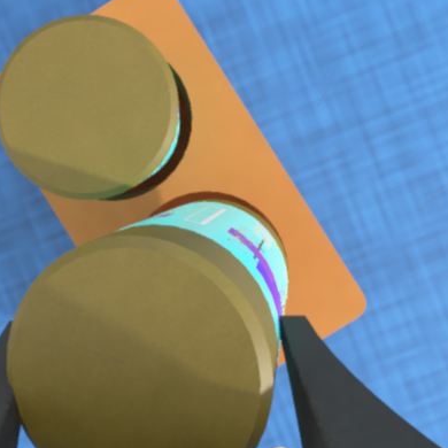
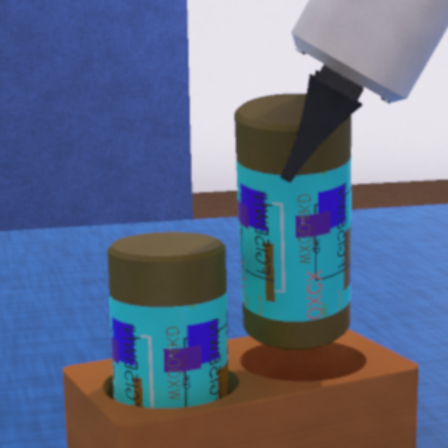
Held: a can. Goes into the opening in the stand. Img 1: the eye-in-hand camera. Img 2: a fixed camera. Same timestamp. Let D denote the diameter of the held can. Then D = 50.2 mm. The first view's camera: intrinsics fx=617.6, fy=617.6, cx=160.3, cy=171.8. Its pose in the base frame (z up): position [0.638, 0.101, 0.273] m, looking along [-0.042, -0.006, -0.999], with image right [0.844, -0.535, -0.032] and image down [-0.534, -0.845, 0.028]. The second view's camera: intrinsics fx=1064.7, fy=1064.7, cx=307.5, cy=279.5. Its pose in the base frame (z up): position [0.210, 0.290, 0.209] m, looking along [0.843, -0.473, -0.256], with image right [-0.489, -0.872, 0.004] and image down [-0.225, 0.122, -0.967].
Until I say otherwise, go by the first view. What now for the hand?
Swing the can's back end 11 degrees right, pivoting on its leading end. Then guide it straight in.

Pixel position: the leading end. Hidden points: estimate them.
[214, 271]

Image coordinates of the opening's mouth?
[207, 271]

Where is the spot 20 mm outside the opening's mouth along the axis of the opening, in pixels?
[209, 283]

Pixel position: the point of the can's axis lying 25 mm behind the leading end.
[202, 286]

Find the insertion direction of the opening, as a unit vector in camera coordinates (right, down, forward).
[0.03, -0.03, 1.00]

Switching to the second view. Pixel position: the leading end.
[296, 325]

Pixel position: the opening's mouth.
[303, 359]

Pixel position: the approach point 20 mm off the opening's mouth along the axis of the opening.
[303, 318]

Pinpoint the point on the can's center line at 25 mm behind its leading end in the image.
[295, 277]

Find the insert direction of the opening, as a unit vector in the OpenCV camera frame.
[0.00, 0.97, 0.26]

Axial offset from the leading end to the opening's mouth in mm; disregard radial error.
16 mm

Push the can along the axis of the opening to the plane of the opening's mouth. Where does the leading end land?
[296, 358]

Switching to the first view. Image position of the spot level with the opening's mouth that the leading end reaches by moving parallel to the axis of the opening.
[211, 263]

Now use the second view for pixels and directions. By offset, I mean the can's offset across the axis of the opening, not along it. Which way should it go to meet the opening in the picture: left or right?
Right

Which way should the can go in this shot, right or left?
It should go right.

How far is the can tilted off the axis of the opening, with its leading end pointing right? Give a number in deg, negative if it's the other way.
1
